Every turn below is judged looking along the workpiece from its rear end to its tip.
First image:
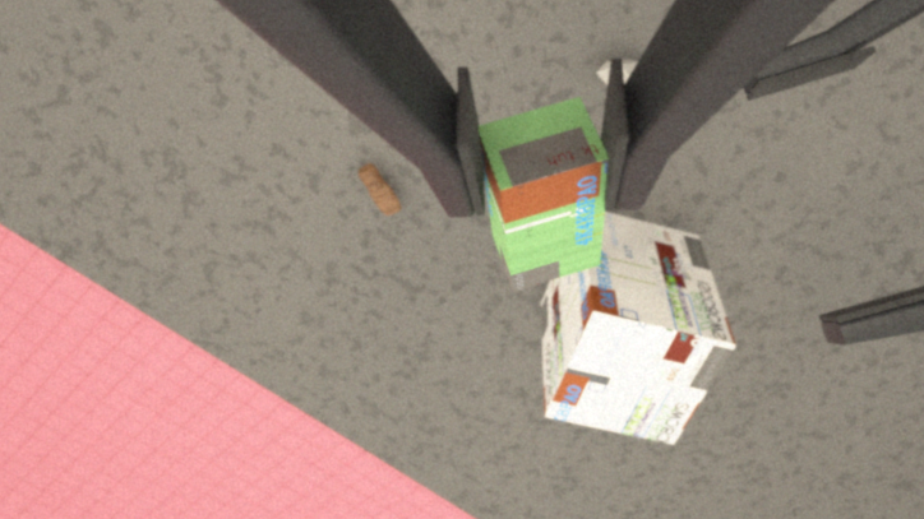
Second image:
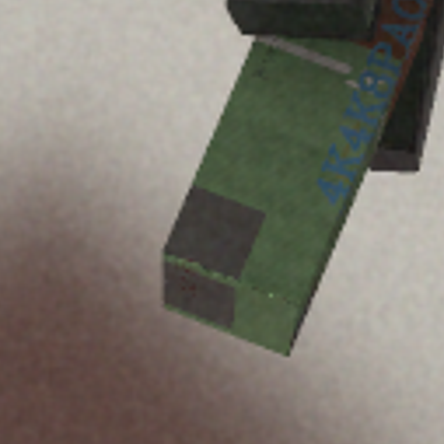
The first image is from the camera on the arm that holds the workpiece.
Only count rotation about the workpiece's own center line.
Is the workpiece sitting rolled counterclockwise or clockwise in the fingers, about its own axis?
counterclockwise
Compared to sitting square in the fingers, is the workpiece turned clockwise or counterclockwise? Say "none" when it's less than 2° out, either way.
counterclockwise
